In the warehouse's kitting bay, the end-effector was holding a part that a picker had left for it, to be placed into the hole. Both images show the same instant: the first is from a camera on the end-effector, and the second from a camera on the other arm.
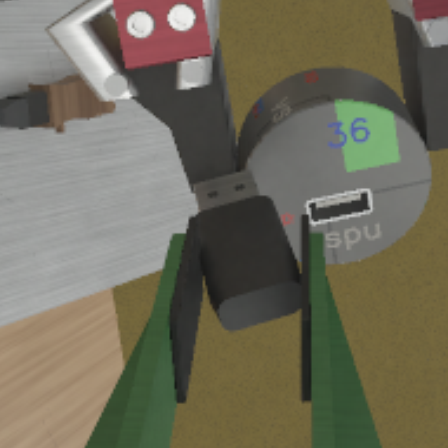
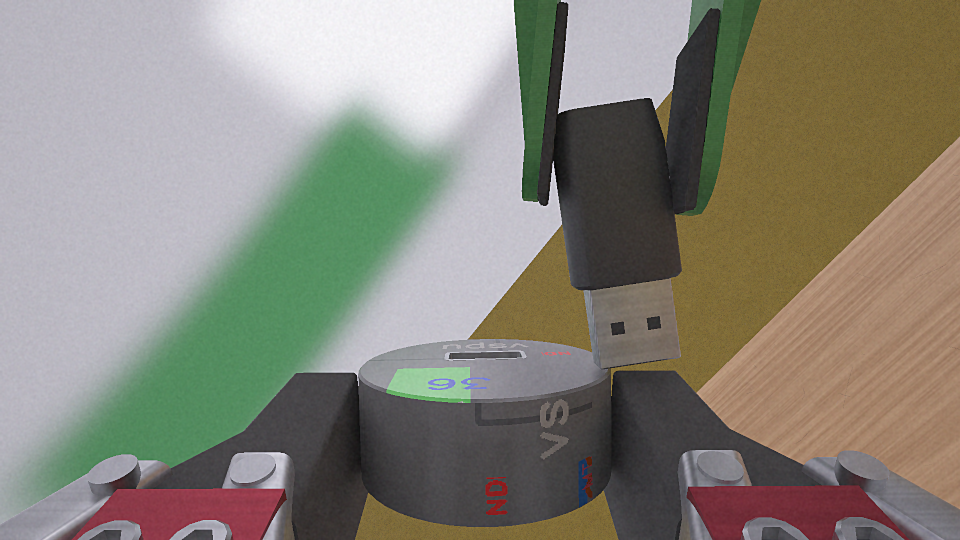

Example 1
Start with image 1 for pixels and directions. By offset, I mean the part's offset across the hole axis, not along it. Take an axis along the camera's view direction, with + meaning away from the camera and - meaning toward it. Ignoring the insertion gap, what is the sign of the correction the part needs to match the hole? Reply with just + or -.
+
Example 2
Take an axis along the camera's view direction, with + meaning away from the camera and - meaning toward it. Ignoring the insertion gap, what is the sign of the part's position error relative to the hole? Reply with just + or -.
-
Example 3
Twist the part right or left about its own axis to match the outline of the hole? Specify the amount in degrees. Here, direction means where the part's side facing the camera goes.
Left, 1 degree
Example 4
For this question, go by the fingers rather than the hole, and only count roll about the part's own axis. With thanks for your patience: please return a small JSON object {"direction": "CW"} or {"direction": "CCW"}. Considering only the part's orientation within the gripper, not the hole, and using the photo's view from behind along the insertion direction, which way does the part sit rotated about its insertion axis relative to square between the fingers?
{"direction": "CCW"}
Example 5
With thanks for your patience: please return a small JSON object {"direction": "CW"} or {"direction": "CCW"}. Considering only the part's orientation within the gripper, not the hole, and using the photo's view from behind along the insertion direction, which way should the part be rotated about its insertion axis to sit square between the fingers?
{"direction": "CW"}
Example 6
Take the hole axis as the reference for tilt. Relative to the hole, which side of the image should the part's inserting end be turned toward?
Right
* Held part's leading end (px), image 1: (223, 185)
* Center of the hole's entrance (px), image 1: (339, 206)
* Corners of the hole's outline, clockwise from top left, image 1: (308, 203), (367, 190), (370, 210), (312, 222)
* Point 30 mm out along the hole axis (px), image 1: (366, 303)
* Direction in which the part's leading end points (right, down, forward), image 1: [-0.25, -0.38, 0.89]
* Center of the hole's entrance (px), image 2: (485, 355)
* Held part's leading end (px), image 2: (636, 360)
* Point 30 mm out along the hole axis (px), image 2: (482, 179)
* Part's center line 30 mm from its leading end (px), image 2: (608, 160)
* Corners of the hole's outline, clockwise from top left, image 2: (449, 353), (519, 351), (522, 357), (448, 359)
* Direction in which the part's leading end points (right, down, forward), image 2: [0.15, 0.99, 0.05]
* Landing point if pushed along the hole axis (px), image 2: (636, 369)
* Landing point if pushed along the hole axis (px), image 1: (223, 181)
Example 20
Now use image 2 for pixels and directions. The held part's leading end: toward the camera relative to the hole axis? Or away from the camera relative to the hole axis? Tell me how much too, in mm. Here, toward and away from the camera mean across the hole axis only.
Toward, 8 mm
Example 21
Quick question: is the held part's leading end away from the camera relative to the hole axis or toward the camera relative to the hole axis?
Toward
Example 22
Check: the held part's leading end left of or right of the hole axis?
Right
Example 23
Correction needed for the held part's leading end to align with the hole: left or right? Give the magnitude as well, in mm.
Left, 24 mm
